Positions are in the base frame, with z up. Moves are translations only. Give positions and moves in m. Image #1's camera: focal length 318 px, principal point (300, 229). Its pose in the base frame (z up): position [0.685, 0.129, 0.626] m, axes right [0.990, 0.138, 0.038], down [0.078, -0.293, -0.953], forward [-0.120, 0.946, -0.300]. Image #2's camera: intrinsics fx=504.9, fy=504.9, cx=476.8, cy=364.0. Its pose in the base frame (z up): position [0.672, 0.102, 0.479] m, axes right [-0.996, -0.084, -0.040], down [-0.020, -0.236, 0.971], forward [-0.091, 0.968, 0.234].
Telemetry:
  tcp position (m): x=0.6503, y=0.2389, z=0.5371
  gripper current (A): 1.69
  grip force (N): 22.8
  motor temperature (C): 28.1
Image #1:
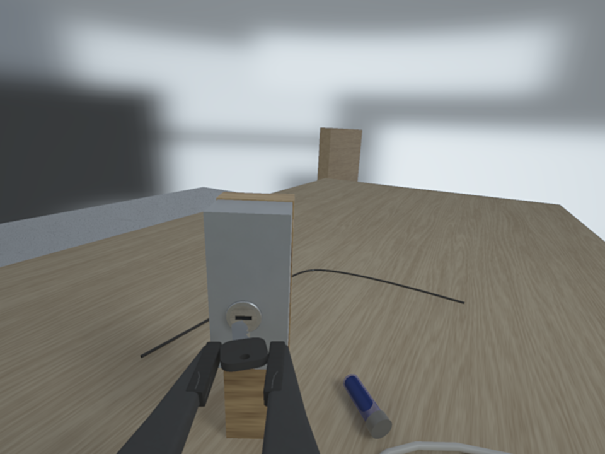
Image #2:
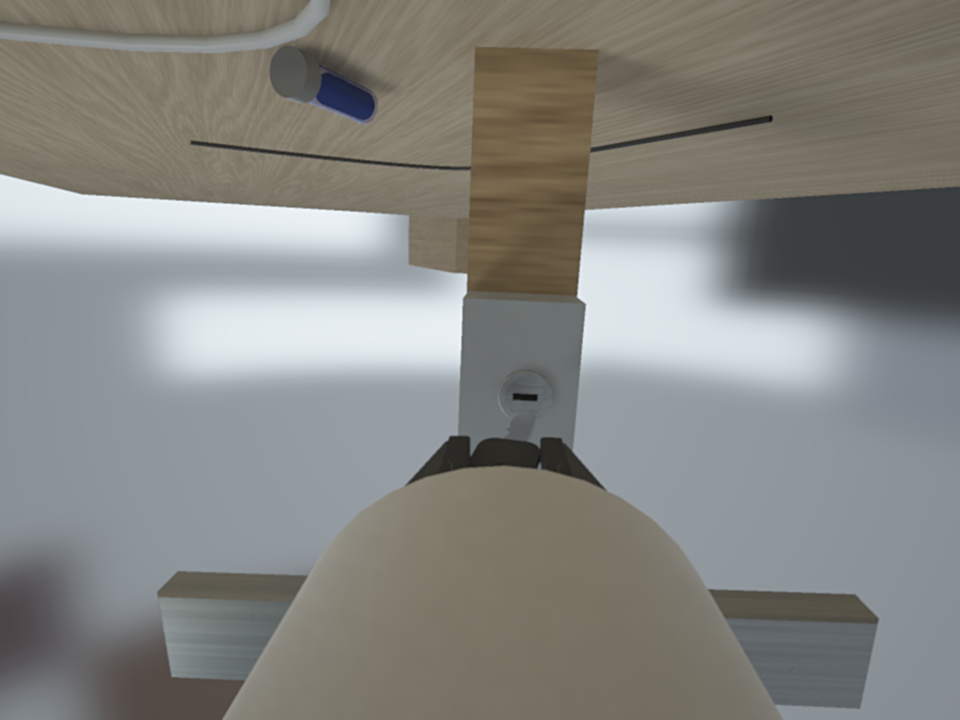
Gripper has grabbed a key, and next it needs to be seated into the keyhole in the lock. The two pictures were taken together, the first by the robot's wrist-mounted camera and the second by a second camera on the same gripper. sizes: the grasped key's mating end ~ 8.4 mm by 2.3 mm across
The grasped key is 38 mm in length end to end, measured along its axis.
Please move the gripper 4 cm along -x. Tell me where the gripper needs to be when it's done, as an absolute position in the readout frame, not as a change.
x=0.6103, y=0.2389, z=0.5371
